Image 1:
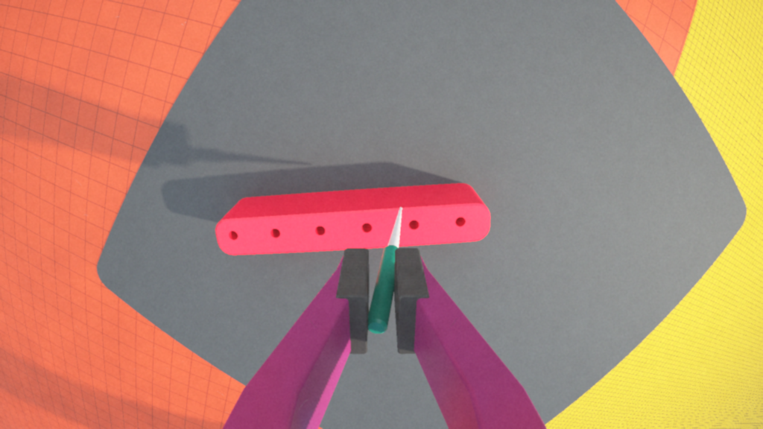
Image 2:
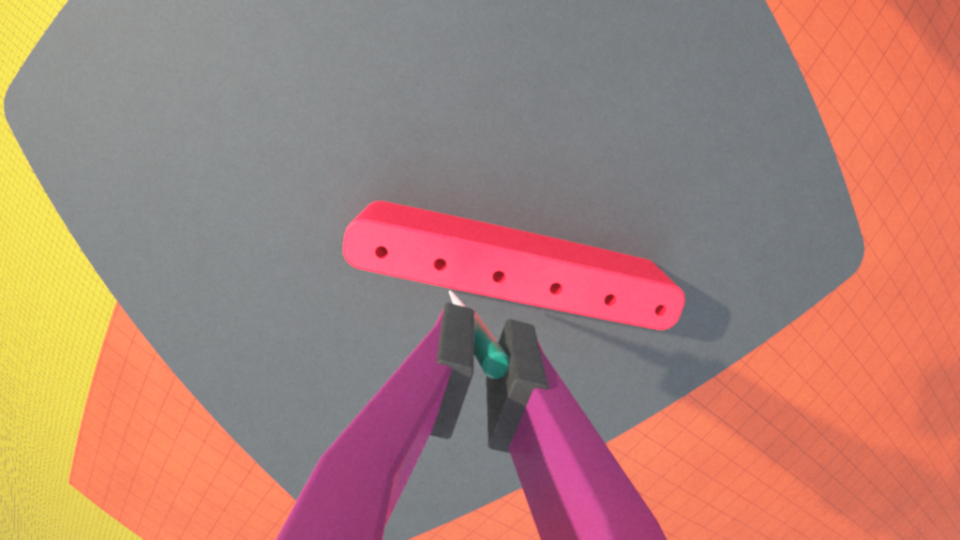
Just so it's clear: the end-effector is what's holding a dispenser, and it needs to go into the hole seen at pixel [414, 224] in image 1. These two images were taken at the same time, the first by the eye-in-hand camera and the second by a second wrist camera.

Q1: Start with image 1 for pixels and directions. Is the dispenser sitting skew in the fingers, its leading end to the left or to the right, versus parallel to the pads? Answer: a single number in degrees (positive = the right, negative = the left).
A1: 8
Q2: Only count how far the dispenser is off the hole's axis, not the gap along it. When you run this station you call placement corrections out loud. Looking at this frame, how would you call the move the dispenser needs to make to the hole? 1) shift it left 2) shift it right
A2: 2
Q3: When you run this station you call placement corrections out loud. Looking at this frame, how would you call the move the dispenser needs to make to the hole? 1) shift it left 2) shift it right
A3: 2
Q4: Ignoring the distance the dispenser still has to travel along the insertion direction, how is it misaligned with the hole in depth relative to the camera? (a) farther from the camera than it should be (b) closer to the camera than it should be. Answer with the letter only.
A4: b
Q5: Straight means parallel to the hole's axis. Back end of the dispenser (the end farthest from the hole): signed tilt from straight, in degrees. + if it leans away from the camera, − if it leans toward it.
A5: 8°
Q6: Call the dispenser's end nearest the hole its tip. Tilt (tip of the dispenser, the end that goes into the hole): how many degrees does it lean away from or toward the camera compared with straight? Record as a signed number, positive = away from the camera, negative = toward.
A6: -8°
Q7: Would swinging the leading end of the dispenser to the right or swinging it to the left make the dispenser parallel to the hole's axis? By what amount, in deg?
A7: Left, 10°
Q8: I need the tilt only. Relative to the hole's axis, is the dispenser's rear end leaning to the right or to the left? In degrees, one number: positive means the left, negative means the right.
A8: 10
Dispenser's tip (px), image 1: (400, 208)
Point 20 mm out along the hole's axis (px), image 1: (417, 239)
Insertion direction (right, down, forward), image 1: [0.00, -0.34, 0.94]
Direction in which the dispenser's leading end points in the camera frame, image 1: [0.15, -0.50, 0.86]
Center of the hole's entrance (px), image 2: (440, 264)
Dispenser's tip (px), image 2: (450, 291)
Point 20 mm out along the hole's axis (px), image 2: (437, 279)
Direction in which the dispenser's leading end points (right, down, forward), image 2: [-0.19, -0.18, 0.96]
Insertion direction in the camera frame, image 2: [0.00, -0.31, 0.95]
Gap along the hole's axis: 1.5 mm
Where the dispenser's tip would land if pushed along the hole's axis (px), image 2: (450, 290)
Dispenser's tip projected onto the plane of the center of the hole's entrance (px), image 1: (400, 207)
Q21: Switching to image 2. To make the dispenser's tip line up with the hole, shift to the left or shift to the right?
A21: Left
